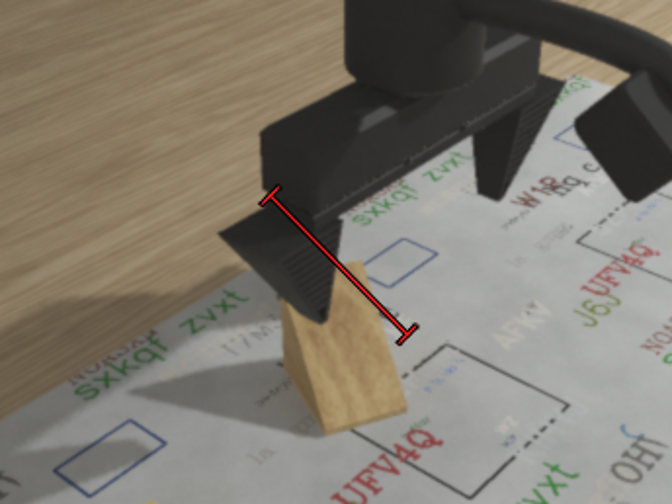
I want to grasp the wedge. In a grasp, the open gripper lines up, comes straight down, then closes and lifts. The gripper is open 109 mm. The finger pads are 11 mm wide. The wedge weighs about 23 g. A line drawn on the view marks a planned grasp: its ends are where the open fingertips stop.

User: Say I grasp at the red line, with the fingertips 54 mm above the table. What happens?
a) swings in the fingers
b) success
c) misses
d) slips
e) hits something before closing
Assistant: c
